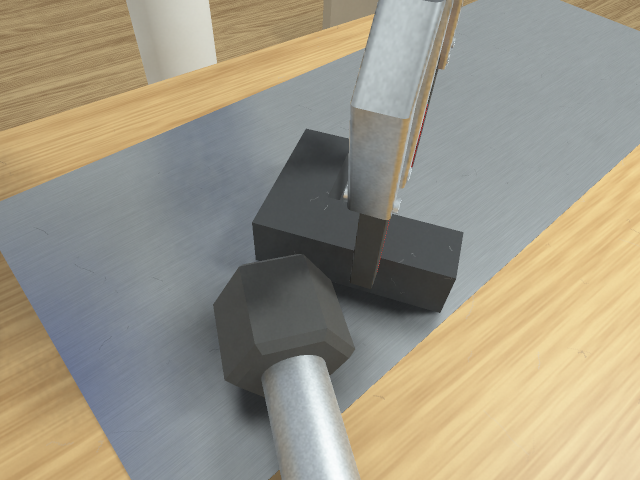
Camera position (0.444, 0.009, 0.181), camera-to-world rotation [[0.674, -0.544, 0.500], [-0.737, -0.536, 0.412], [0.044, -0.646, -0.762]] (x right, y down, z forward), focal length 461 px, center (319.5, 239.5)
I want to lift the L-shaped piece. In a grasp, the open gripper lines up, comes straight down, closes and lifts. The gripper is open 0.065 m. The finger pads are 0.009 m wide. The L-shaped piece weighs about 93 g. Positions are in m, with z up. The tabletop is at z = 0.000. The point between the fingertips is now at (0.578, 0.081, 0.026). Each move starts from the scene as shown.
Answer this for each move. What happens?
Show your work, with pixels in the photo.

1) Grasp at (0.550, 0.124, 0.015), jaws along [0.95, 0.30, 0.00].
Open fingertips: (245, 263) and (307, 177)
Their height above the table: 0.015 m
Way in: a finger hits the L-shaped piece at (301, 155).
Answer: A finger hits the L-shaped piece on the way in.

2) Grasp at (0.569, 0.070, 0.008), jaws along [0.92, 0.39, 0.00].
Open fingertips: (368, 319) and (401, 217)
Their height above the table: 0.008 m
Way in: clear.
The fingers overlap it by 0.020 m from their tips.
Width at the pads: 0.027 m
Once gripped, the pads press on it head-on.
Weight: about 93 g
Center of mass: (340, 222), 0.030 m horizontally from the middle of where it's gripped
The pads can hold that.
Answer: It's held firmly, and lifts cleanly.

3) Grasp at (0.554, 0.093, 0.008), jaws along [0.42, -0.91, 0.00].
Open fingertips: (266, 237) and (395, 273)
Their height above the table: 0.008 m
Way in: a finger hits the L-shaped piece at (259, 216).
Answer: A finger hits the L-shaped piece on the way in.

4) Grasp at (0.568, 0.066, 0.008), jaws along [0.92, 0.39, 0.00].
Open fingertips: (374, 326) and (406, 222)
Their height above the table: 0.008 m
Way in: clear.
The fingers overlap it by 0.019 m from their tips.
Width at the pads: 0.027 m
Once gripped, the pads press on it head-on.
Weight: about 93 g
Center of mass: (340, 222), 0.033 m horizontally from the middle of where it's gripped
The pads can hold that.
Answer: It's held firmly, and lifts cleanly.

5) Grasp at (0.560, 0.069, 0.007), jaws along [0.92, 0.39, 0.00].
Open fingertips: (356, 335) and (392, 228)
Their height above the table: 0.007 m
Way in: a finger hits the dumbbell at (343, 328).
Answer: A finger hits the dumbbell on the way in.
